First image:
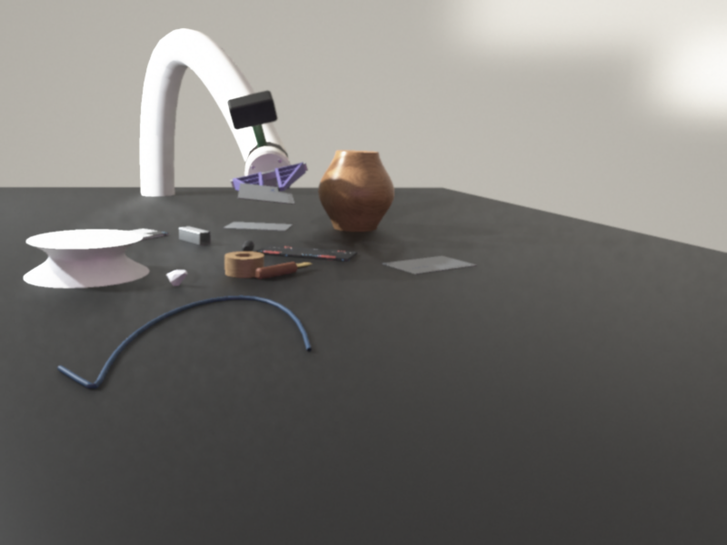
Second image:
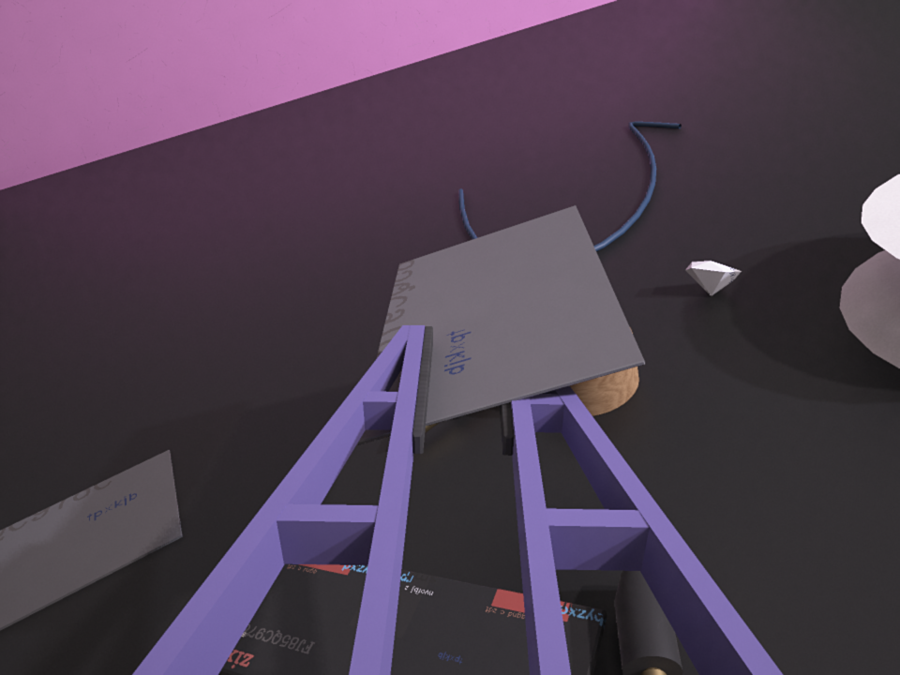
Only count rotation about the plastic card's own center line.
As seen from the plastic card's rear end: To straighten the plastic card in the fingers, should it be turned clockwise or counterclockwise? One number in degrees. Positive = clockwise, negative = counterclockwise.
20
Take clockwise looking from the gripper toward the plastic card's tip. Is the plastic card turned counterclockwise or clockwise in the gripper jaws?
counterclockwise
